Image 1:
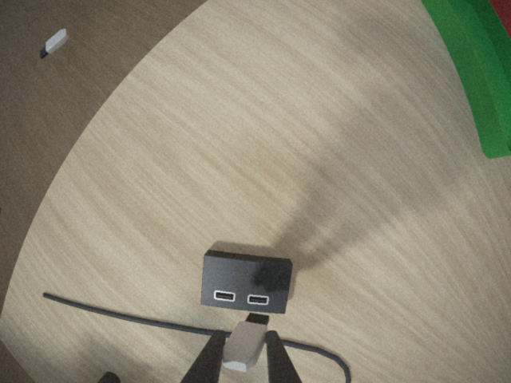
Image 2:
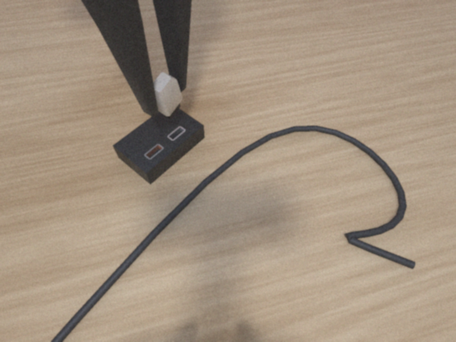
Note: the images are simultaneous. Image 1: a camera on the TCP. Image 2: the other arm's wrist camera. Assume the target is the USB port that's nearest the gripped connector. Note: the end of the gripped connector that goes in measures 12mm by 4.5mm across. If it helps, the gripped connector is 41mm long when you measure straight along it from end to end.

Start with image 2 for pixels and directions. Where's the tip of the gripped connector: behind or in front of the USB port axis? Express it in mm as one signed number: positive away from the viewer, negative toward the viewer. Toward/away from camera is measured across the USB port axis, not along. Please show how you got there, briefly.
Image 2: tip at [173, 111], USB port at [176, 133]
Image 1: tip at [259, 316], USB port at [258, 299]
Let g be the gap along the axis, d the offset away from image 2's camera, and s the offset to the right in image 2
s ≈ 0.7 mm
In image 2 it looks 15.5 mm out along the axis: 0.65 g + 0.76 d = 15.5
In image 1 it looks 10.2 mm out along the axis: 0.42 g - 0.65 d + 0.64 s = 10.2
Solving: g = 23.6 mm, d = 0.2 mm
=> +0.2
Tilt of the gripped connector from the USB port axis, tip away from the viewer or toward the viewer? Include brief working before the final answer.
If it were straight, the gripped connector would be seen about 44° from end-on
It's seen about 25° from end-on
Its back end leans 44 - 25 = 19° toward the viewer, so its tip points away from the viewer
=> away
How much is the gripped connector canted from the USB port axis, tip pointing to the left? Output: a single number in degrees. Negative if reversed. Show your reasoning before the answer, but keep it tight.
Tip at [173, 111]
30 mm back along its center line: [164, 91]
If it were straight, that would be at [167, 76]
The difference has a component of 4.8 px to the left
At about 1.66 px/mm, that's 4.8 / 1.66 = 2.9 mm
Its back end leans asin(2.9 / 30) = 6° that way, so its tip points to the right
=> -6
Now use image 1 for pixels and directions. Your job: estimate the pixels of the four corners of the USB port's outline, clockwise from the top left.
[249, 295], [267, 297], [266, 303], [248, 302]
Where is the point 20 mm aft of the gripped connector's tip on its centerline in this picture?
[248, 338]
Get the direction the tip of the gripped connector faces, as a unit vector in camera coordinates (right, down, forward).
[0.30, -0.17, 0.94]
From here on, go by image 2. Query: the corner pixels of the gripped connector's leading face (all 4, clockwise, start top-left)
[175, 102], [181, 106], [170, 119], [165, 116]
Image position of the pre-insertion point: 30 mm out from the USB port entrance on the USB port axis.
[171, 105]
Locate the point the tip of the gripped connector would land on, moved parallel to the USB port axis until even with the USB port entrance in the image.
[177, 133]
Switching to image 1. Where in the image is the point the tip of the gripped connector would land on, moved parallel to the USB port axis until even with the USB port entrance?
[258, 300]
